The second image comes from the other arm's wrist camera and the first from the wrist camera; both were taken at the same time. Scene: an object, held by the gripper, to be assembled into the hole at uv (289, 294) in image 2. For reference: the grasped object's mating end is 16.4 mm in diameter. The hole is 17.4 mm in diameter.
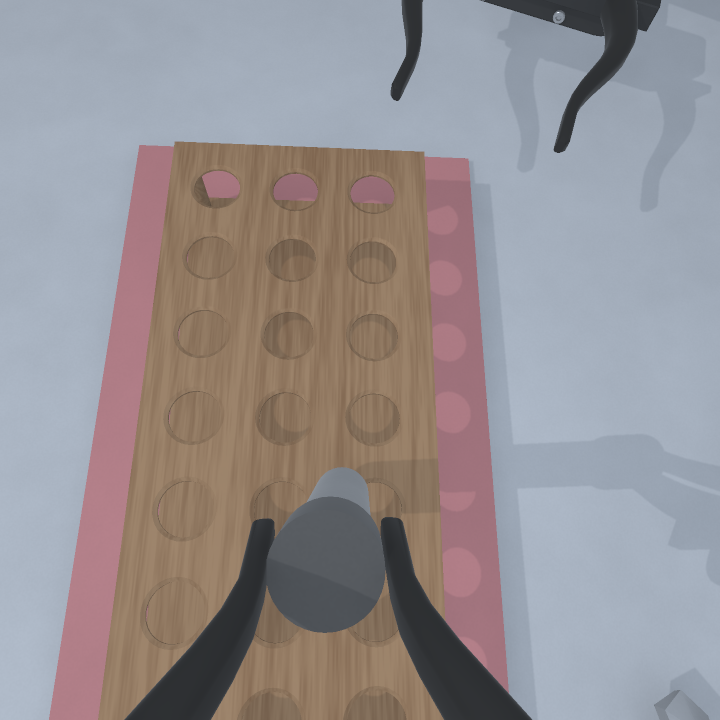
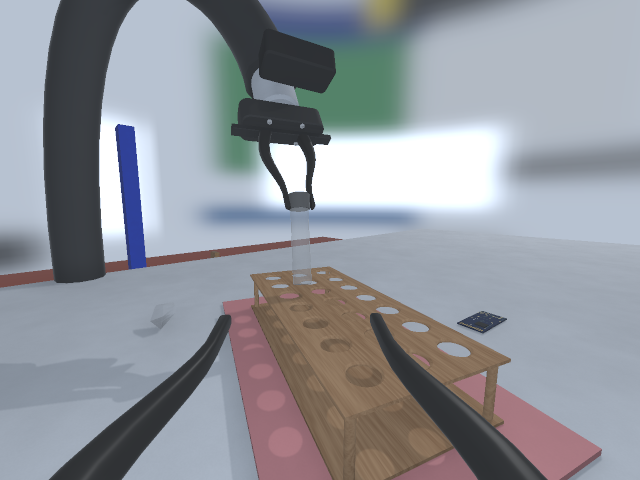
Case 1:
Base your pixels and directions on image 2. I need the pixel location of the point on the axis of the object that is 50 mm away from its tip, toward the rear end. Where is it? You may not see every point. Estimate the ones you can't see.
(300, 228)
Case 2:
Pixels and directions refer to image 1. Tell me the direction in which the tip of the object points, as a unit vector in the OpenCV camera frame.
[-0.01, 0.08, 1.00]
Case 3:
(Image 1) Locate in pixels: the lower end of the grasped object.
(341, 493)
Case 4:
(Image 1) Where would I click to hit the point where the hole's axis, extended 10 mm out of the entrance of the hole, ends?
(377, 506)
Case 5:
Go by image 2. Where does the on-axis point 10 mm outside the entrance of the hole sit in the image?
(289, 283)
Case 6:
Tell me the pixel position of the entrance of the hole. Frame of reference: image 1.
(375, 508)
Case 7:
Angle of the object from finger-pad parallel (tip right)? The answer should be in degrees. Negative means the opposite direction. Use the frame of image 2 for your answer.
-3.2
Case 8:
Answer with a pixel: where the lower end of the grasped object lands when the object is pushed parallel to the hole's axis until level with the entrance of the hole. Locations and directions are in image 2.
(302, 294)
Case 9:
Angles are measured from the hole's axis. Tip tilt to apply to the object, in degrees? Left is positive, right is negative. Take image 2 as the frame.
+1.8°
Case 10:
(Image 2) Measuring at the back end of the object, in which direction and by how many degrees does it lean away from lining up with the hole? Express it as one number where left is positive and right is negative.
+1.8°
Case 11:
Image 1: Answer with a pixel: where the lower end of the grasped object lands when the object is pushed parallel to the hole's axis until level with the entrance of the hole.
(341, 496)
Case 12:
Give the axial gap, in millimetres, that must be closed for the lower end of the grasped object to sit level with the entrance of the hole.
9.2 mm
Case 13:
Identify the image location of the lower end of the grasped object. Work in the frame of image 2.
(302, 284)
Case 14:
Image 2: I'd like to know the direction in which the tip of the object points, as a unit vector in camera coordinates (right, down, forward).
[0.05, 0.99, -0.12]
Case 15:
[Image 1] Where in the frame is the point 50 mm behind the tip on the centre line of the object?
(334, 528)
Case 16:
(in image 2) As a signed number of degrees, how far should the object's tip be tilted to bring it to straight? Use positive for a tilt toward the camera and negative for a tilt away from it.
-15.1°
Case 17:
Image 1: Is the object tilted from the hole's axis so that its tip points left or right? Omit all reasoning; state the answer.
Right
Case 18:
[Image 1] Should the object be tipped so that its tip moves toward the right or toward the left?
Its tip should move toward the left.
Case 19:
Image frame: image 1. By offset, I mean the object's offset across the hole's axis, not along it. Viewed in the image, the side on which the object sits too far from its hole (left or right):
Left
